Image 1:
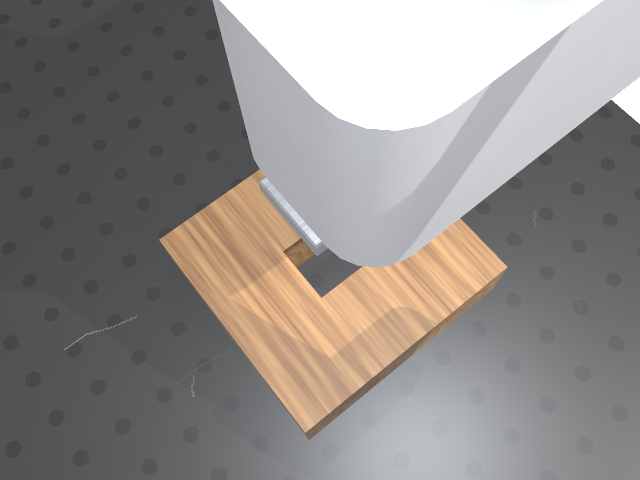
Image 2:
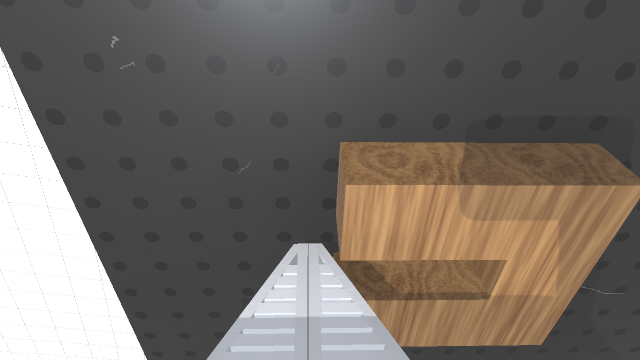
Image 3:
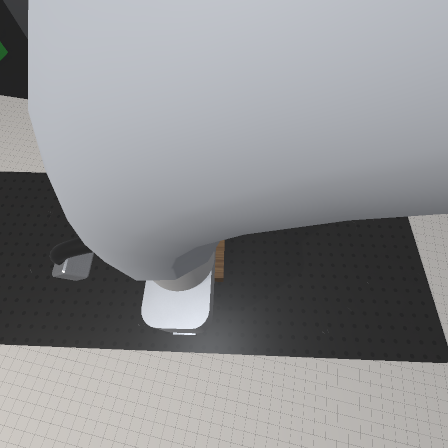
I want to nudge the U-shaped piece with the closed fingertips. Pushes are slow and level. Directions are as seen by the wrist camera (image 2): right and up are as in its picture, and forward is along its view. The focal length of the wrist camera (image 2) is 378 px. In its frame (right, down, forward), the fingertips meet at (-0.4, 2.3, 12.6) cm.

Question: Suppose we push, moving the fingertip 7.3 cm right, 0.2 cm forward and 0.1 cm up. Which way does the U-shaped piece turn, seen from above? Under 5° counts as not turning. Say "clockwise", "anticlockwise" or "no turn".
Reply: no turn
